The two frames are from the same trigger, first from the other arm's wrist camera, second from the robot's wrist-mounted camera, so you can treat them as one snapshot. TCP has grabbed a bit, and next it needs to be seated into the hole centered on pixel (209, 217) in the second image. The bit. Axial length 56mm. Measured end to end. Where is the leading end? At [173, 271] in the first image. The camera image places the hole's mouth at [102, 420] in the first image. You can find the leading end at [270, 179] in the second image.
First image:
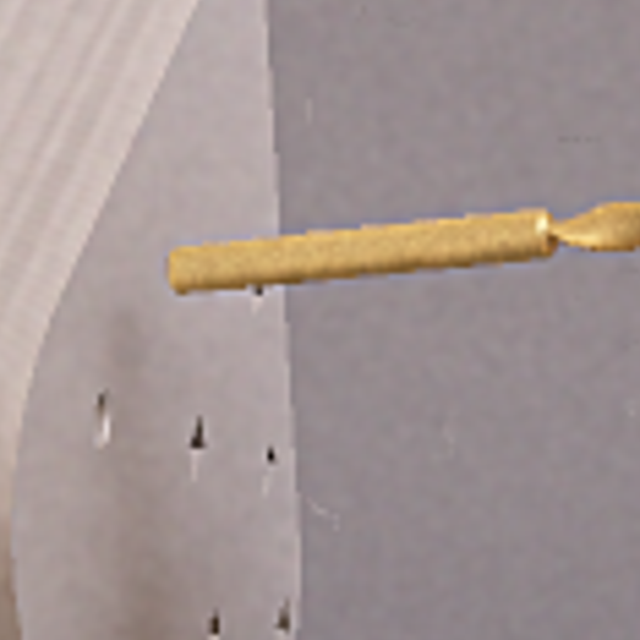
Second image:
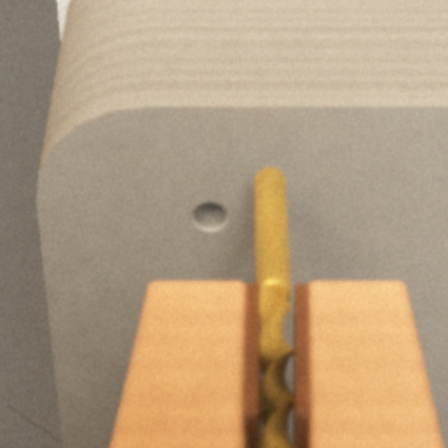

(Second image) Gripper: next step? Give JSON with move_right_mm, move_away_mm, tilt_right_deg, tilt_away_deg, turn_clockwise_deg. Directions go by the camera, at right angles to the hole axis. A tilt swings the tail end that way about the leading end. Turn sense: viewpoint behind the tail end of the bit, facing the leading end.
{"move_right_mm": -6.2, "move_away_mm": 8.3, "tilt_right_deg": -1, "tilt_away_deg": 14, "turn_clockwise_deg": 0}
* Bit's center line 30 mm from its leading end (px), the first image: [626, 226]
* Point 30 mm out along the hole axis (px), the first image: [558, 481]
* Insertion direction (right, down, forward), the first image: [-0.94, -0.11, 0.32]
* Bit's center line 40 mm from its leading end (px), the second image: [276, 381]
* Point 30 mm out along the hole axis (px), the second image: [200, 421]
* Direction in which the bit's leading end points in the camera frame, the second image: [-0.02, -0.41, 0.91]
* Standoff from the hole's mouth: 4 mm
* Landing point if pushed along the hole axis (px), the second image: [270, 157]
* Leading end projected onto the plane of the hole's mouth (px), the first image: [119, 265]
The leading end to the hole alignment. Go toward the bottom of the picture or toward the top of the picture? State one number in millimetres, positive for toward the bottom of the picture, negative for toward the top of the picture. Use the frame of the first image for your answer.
10
